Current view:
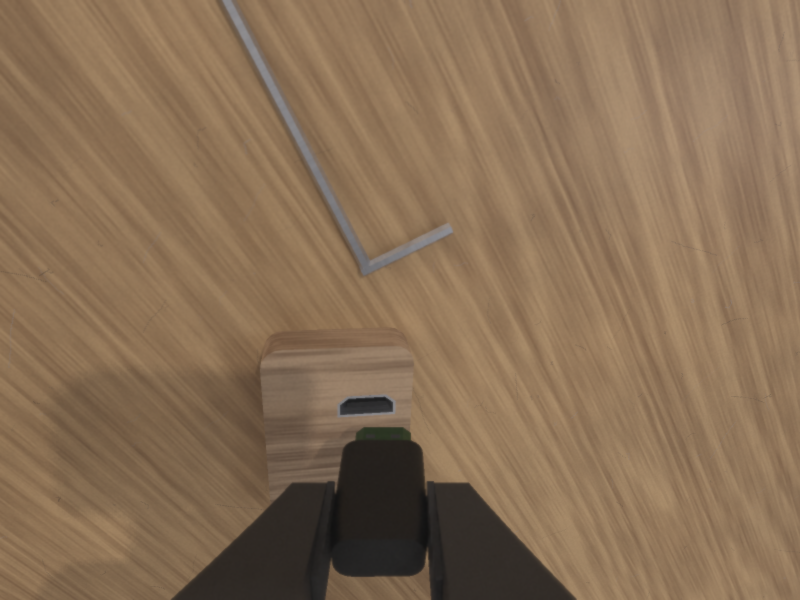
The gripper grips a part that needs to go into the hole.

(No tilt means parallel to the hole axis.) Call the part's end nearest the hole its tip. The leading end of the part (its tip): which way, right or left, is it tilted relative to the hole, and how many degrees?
Right, 8°
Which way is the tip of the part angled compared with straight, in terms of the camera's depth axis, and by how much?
Away from the camera, 4°
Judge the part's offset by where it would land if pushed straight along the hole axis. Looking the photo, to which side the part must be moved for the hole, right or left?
Left
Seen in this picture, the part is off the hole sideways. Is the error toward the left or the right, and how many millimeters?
Toward the right, 3.1 mm
